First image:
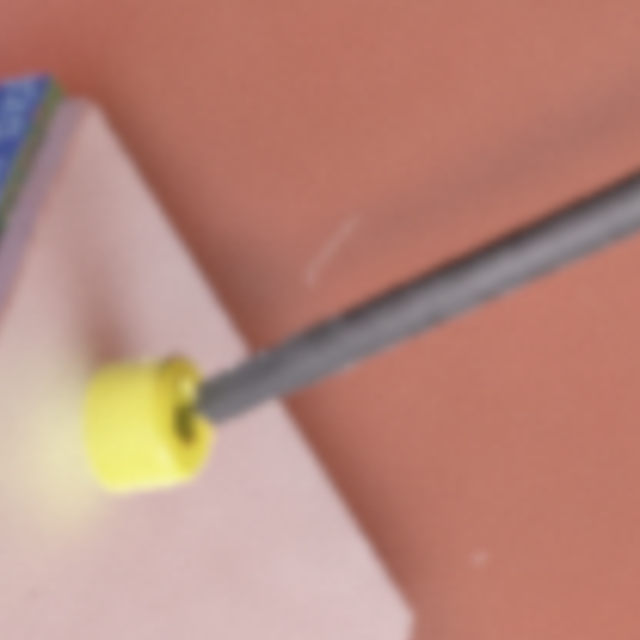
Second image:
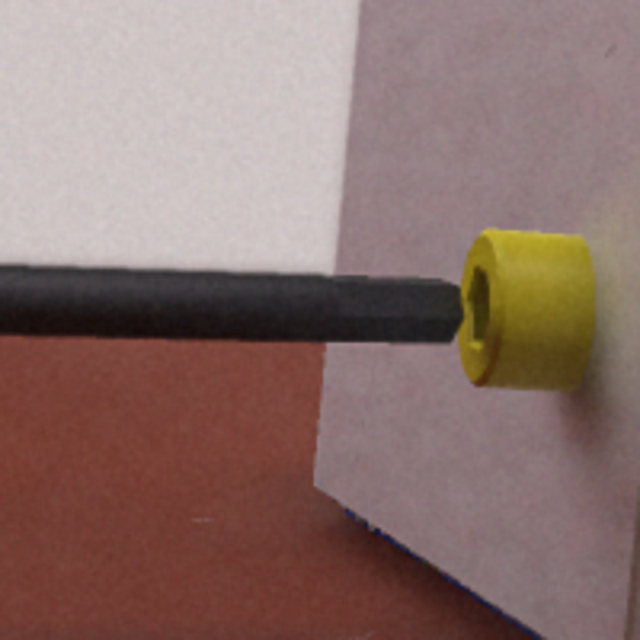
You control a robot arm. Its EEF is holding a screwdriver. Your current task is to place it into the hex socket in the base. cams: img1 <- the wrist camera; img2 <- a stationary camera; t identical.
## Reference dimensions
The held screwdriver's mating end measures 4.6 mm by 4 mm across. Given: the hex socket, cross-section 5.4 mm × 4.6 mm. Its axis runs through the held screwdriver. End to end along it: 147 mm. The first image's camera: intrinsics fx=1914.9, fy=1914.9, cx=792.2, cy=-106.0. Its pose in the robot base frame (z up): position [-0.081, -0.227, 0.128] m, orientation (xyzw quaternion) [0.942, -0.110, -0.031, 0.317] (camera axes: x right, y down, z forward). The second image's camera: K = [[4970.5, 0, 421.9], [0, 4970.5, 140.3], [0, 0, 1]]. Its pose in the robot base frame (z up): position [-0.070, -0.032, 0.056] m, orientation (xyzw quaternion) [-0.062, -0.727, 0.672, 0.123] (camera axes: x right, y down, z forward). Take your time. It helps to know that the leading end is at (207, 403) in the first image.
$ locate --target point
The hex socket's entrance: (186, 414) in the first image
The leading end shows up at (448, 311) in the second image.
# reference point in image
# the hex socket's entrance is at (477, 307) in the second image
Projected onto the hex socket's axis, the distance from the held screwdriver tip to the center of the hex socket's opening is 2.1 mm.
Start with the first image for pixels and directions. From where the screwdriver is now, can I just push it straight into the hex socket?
Not yet. Tilt the screwdriver's tail end 13° down in the image and 15° away from the camera, pivoting on its leading end. Turn it 4° counterclockwise, as seen from its tail end. Shift the screwdriver 0.6 mm down in the image. Then slide it straight in.
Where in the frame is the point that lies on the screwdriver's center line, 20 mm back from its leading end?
(391, 317)
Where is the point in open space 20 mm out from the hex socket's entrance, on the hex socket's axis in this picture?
(409, 378)
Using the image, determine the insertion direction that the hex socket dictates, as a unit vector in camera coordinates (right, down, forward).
[-0.97, 0.19, 0.13]
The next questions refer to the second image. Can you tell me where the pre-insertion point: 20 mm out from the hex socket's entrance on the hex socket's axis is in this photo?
(182, 287)
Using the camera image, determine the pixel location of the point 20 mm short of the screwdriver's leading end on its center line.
(190, 304)
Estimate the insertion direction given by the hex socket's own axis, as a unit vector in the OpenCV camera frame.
[0.96, 0.08, 0.26]
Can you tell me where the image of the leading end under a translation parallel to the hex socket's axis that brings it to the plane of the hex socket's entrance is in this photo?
(479, 313)
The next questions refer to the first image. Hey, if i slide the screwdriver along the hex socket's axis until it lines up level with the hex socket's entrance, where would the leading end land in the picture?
(184, 407)
